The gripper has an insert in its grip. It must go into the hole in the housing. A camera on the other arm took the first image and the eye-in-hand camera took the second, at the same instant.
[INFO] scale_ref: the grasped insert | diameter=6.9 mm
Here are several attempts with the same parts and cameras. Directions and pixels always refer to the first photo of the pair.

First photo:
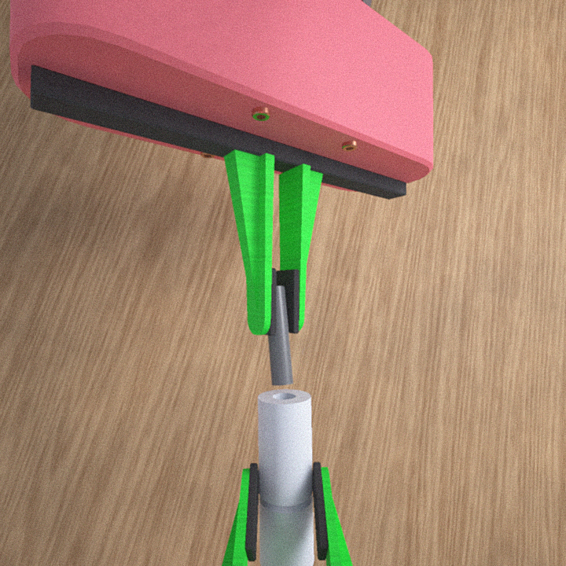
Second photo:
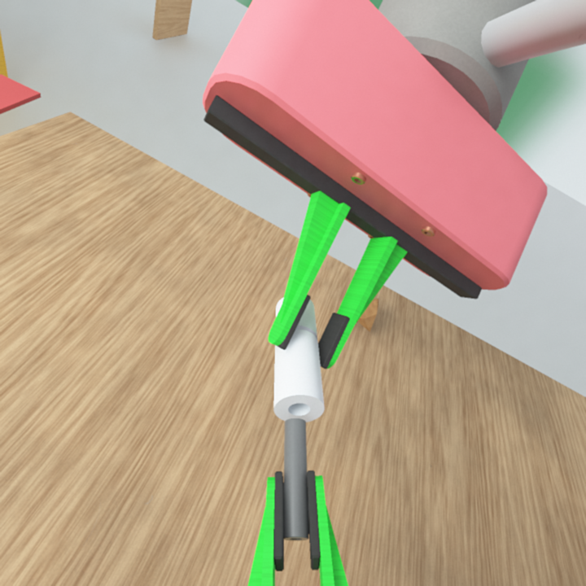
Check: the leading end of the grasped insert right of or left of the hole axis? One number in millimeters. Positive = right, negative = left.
-0.5
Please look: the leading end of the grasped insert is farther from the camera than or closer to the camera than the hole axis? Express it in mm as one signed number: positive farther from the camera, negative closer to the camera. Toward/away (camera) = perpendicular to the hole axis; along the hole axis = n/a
3.0

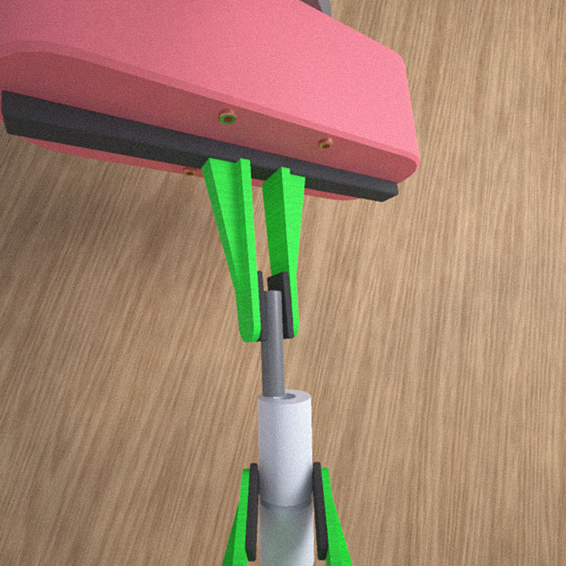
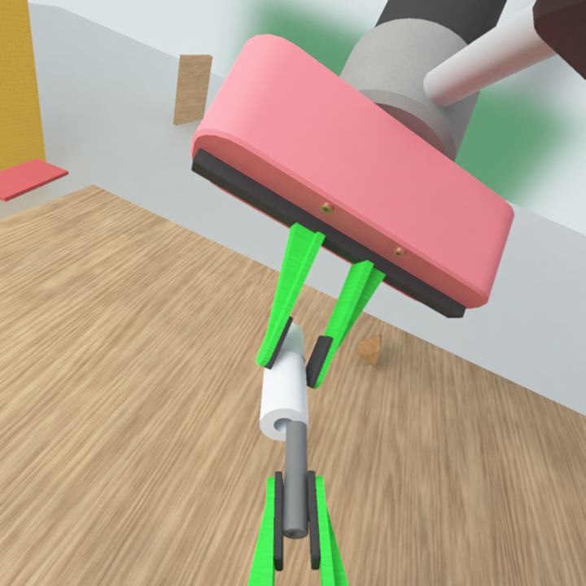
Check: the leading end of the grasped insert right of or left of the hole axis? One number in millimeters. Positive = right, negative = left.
-3.2
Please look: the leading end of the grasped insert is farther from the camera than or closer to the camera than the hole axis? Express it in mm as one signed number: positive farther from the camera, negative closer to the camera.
-2.5

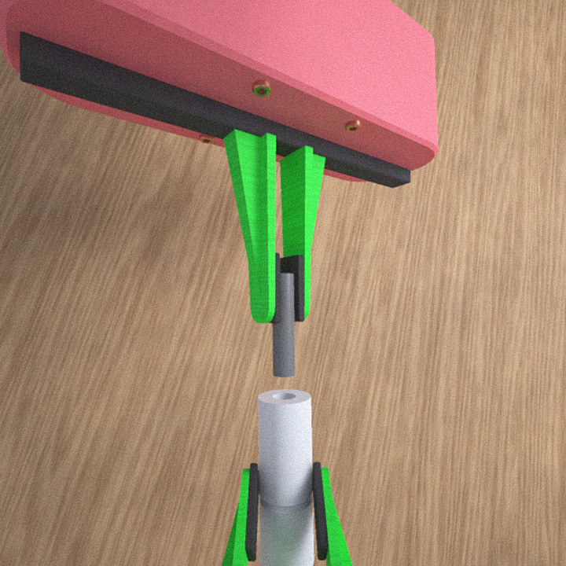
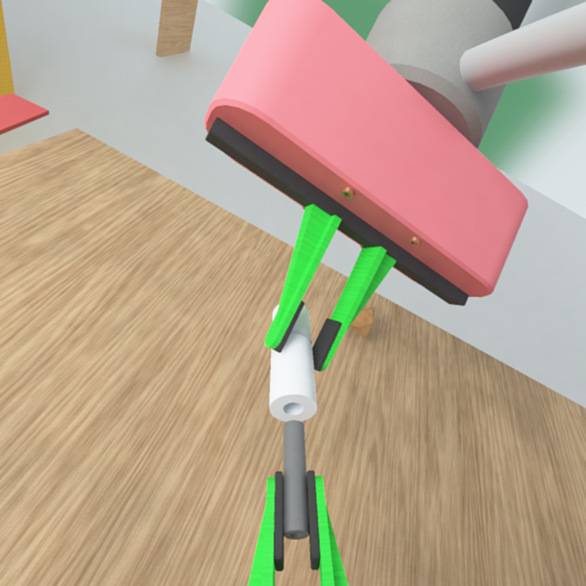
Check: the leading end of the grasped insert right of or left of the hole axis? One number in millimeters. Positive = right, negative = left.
0.0
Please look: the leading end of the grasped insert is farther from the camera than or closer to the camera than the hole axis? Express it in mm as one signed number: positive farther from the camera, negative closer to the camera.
0.0

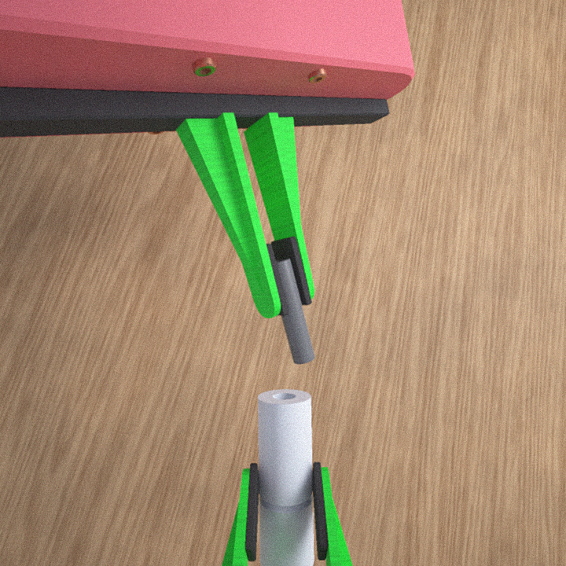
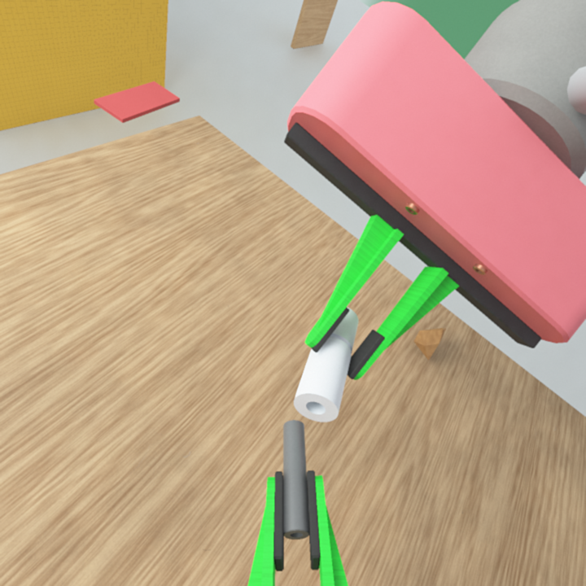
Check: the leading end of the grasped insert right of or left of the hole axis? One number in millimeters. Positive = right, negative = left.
6.3
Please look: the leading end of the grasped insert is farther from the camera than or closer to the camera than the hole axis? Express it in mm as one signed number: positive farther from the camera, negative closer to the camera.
-0.3

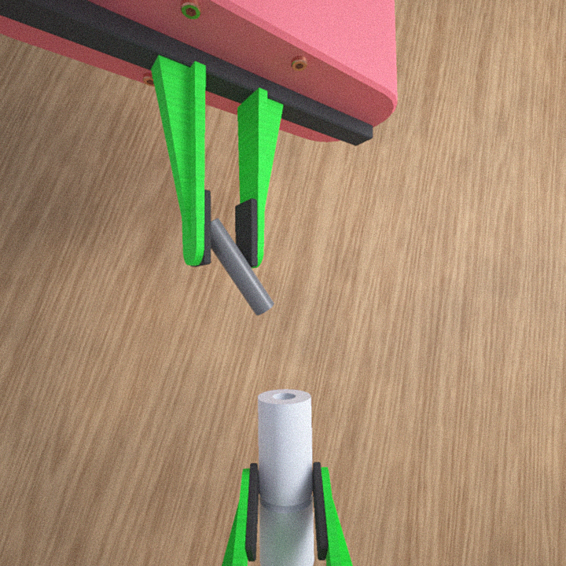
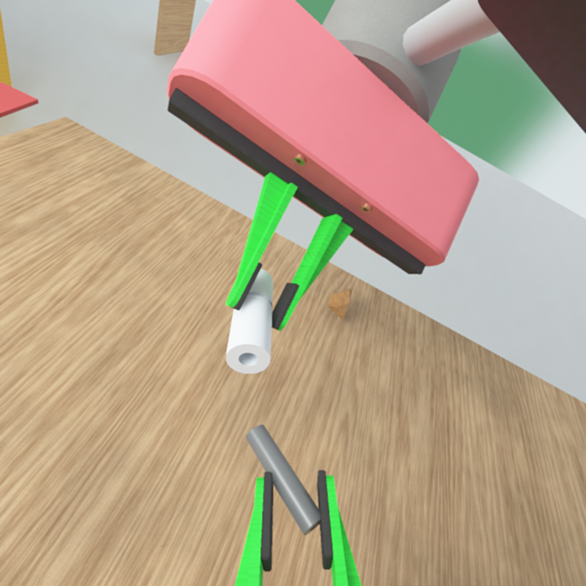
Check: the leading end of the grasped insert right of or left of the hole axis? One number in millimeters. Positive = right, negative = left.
-5.6
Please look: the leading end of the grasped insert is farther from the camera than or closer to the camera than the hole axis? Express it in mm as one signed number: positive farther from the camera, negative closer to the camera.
1.2

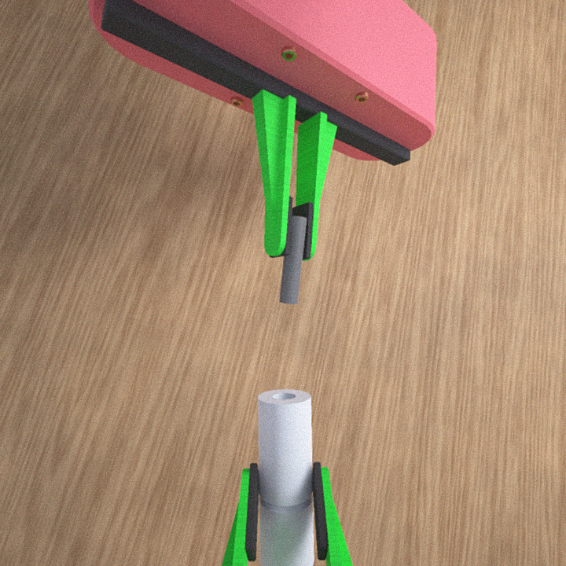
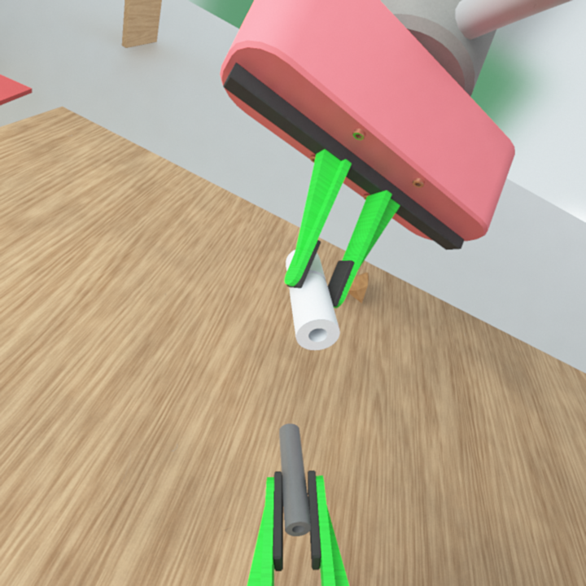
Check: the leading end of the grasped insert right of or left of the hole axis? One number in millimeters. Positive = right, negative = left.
1.8
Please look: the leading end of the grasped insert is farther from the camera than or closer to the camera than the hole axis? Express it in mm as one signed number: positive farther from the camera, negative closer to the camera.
19.9
